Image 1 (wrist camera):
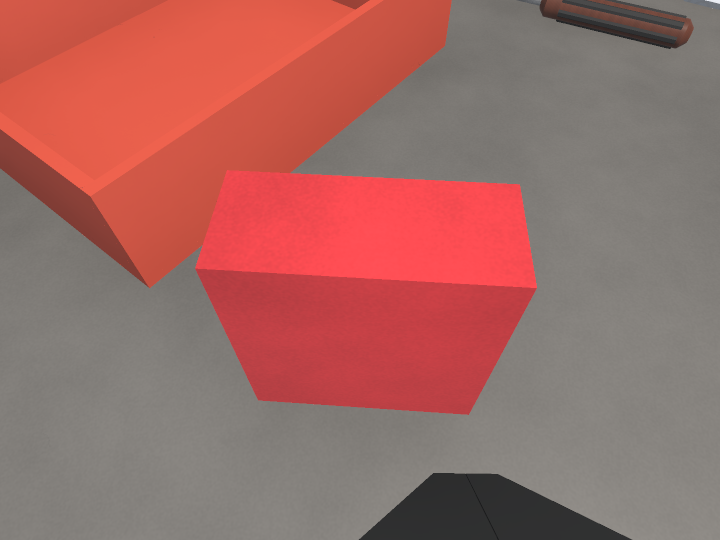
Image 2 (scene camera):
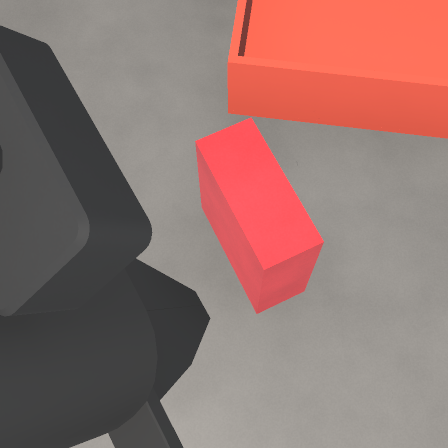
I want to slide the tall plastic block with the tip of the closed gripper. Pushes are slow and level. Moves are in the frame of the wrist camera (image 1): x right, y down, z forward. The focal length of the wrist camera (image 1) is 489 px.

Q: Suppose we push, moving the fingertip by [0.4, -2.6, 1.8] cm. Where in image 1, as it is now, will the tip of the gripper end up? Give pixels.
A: [464, 341]

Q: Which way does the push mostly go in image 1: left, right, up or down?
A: up

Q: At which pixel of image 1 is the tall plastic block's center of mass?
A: [366, 311]

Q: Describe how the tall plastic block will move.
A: It slides, and turns counterclockwise by about 15° (seen from above).

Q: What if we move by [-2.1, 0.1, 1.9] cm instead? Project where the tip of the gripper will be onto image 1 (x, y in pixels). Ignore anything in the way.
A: [357, 454]

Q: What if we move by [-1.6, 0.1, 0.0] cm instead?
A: [382, 493]

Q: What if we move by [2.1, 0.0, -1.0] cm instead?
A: [591, 511]

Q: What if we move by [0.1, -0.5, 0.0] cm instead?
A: [471, 460]

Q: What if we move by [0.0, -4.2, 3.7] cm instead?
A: [435, 272]
